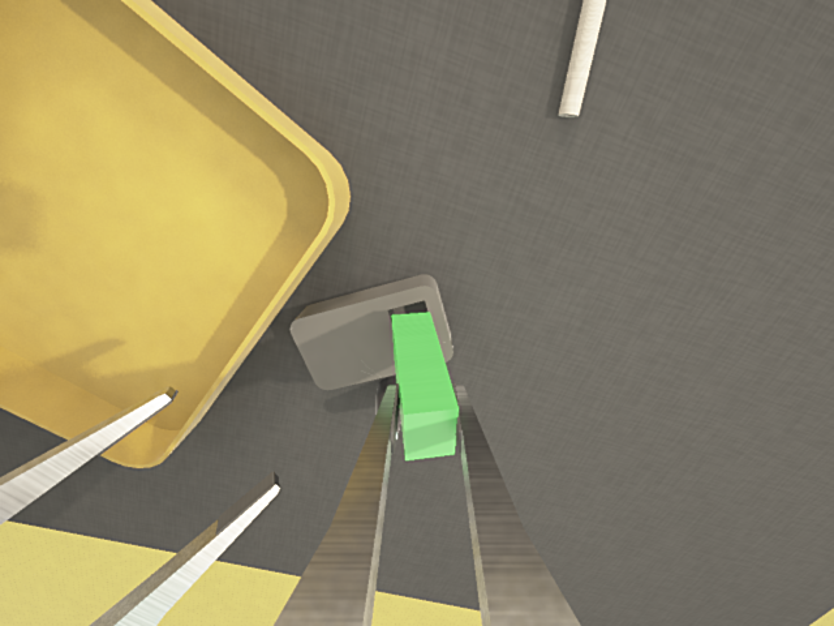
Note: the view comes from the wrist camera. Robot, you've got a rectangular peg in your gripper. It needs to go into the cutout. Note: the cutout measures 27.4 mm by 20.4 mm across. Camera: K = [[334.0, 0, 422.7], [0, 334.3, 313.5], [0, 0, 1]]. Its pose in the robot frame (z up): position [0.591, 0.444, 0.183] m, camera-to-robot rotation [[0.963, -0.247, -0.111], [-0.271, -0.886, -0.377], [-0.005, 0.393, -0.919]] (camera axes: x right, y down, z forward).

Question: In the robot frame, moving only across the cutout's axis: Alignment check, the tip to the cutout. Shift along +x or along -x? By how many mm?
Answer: +x, 0.9 mm

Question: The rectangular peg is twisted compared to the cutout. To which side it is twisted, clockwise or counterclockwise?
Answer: Clockwise

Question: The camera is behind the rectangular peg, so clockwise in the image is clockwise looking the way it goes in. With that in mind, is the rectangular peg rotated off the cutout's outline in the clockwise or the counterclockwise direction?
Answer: It's rotated off in the clockwise direction.

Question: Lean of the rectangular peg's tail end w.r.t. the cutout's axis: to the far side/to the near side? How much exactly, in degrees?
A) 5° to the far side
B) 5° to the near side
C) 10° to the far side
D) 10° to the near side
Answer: C

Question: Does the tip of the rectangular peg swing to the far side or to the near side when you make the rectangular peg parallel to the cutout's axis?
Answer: Far side

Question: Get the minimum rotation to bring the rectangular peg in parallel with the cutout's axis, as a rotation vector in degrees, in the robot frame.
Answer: [-12, -6, 0]

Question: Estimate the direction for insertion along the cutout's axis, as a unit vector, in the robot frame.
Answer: [0.00, 0.00, -1.00]

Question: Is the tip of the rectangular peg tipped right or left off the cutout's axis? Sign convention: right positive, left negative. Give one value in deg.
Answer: -9

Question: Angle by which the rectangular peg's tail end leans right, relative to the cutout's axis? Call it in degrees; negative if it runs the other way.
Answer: 9

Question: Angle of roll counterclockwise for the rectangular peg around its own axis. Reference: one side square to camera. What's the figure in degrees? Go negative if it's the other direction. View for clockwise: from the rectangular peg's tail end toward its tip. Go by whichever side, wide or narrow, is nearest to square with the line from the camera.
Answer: -8

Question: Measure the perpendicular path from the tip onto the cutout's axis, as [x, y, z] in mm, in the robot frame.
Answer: [0.9, 0.3, 0.0]
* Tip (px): (411, 334)
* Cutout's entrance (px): (413, 328)
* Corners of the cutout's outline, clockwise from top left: (387, 310), (424, 300), (438, 345), (402, 353)
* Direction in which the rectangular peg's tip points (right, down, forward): [-0.14, -0.55, 0.83]
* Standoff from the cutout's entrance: 7.1 mm
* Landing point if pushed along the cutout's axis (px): (411, 328)
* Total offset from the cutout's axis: 1.0 mm
